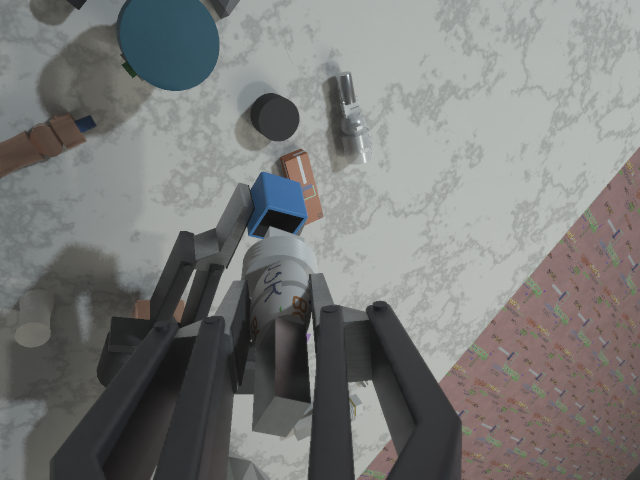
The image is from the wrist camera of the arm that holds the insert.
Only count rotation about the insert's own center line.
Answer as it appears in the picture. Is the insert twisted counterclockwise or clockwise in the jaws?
clockwise

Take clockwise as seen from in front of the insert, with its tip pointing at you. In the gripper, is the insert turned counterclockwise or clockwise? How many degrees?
28° counterclockwise

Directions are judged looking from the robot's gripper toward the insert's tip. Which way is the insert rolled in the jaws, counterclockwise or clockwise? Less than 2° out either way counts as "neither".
clockwise

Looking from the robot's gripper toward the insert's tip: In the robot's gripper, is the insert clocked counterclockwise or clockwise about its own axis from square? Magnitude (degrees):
28° clockwise

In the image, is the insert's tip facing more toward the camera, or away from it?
away
